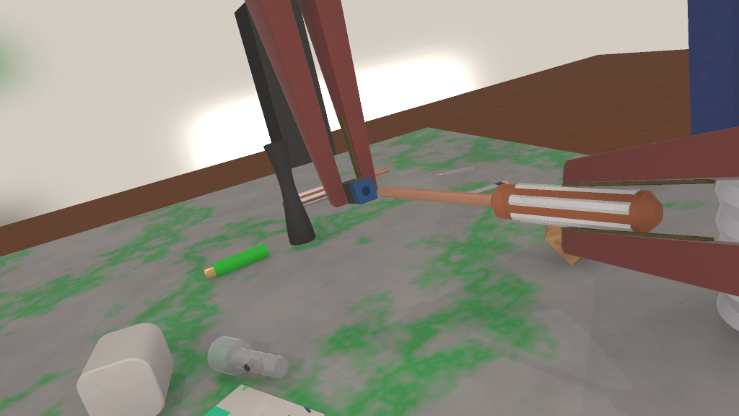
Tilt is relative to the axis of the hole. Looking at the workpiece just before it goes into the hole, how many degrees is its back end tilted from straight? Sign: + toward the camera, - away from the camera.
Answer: -15°

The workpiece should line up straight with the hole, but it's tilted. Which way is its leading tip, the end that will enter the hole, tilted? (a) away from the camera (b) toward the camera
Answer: b

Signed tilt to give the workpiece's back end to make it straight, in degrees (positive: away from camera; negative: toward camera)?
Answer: -15°

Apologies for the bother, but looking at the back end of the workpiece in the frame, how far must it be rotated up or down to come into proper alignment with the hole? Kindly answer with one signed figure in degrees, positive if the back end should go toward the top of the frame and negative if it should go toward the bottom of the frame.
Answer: +3°

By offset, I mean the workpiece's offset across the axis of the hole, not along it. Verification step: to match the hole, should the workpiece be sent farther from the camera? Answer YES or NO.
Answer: YES

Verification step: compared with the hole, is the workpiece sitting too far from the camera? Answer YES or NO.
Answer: NO

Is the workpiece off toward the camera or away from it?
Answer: toward
